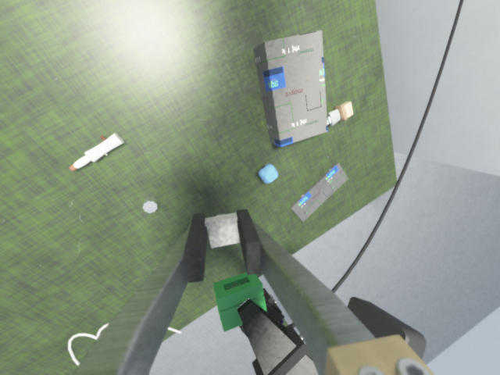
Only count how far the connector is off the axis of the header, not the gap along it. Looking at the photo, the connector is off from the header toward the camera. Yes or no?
Yes
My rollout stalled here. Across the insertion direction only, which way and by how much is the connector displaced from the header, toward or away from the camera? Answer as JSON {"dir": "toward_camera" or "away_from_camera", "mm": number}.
{"dir": "toward_camera", "mm": 10.6}
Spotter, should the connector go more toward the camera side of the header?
No
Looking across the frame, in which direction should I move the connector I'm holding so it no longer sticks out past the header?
To the right.
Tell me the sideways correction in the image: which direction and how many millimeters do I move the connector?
Right, 2.2 mm
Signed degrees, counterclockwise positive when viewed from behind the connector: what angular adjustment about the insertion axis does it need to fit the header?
+11.1
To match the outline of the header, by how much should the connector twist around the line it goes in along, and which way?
Anticlockwise, 11.1°.
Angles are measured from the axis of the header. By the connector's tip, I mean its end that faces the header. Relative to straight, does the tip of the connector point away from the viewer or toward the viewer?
away
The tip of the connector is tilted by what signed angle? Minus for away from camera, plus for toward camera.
-8.5°
